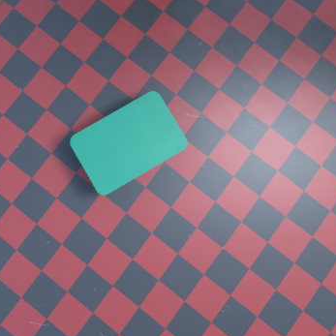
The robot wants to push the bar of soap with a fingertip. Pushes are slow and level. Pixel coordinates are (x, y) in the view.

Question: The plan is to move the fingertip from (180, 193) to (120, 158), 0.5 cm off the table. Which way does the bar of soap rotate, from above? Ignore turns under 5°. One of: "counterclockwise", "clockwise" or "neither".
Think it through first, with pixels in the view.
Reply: In the view, it goes mostly left.
The center of mass is at (126, 143).
The push's line passes below the center of mass.
Pushing left, below the center of mass, turns it clockwise.
Answer: clockwise
